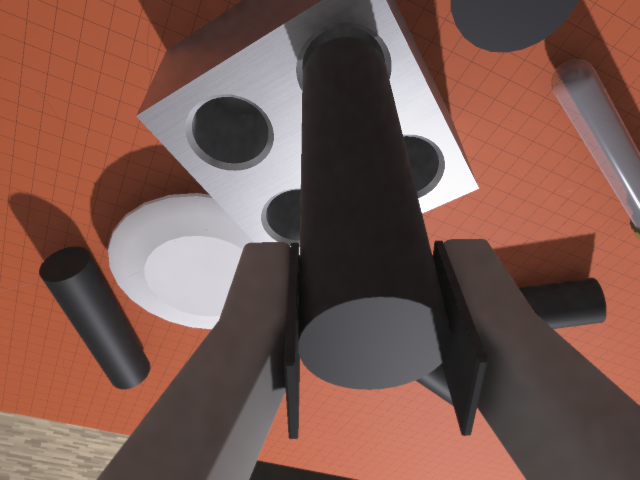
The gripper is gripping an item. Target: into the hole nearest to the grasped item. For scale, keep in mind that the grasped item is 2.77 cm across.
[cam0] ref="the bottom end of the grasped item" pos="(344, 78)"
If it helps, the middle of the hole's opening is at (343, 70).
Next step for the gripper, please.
It's lined up and straight, so slide it straight in.
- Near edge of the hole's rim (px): (339, 29)
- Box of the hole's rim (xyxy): [302, 28, 385, 107]
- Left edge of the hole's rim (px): (302, 76)
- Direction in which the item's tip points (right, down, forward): [-0.02, -0.68, 0.74]
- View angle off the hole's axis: 25°
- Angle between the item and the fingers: 10°
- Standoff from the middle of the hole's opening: 6 mm
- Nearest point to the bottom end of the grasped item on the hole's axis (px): (344, 79)
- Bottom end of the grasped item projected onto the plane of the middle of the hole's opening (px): (343, 70)
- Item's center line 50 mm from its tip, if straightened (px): (354, 167)
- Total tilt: 0°
